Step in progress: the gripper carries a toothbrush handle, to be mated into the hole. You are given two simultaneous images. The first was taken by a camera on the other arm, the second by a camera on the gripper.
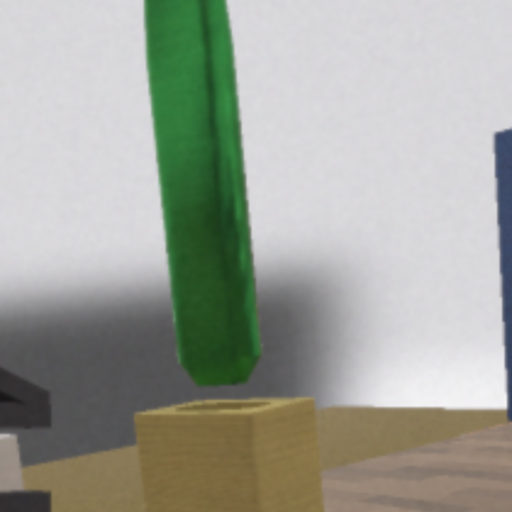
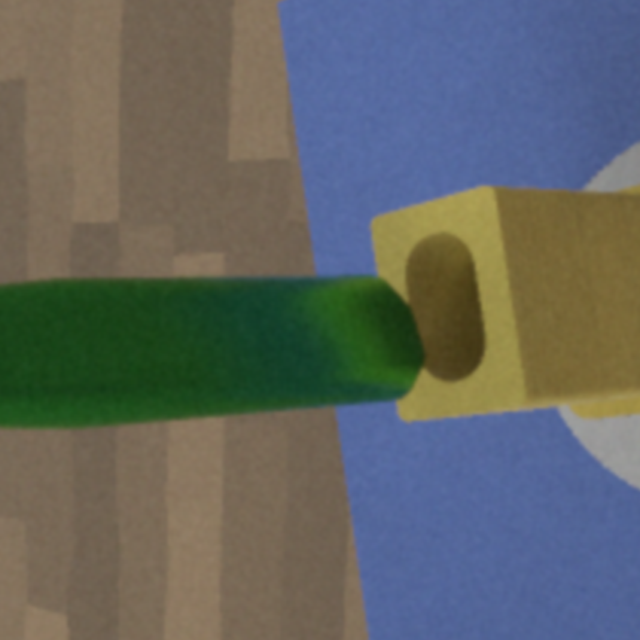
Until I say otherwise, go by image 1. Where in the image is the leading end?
(222, 384)
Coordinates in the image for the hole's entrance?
(222, 406)
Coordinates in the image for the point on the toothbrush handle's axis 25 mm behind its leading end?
(205, 215)
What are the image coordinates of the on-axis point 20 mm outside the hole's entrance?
(208, 268)
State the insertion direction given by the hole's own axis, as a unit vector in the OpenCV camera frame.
[0.11, 0.98, 0.15]
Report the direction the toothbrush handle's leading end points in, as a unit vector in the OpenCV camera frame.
[0.11, 0.98, 0.15]
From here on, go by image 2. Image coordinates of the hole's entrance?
(444, 307)
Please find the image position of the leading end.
(404, 336)
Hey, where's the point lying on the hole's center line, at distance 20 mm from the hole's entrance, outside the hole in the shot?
(320, 310)
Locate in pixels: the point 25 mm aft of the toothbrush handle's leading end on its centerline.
(243, 344)
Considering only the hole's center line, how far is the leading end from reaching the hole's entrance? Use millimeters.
2.9 mm
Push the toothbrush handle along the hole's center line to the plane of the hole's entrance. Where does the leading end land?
(421, 336)
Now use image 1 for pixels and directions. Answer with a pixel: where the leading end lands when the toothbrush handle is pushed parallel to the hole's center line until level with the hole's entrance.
(224, 403)
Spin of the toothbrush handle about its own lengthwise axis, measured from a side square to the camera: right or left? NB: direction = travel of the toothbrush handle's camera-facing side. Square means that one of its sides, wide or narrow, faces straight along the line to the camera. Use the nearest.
Left
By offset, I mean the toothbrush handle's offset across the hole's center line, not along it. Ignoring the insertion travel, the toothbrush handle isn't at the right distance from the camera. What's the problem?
It's too far from the camera.
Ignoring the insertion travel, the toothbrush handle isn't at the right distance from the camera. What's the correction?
Bring it closer to the camera.
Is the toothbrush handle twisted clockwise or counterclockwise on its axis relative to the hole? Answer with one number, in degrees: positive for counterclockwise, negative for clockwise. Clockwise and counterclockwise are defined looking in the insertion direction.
10
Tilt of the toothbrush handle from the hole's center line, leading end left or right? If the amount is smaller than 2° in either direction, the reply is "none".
none
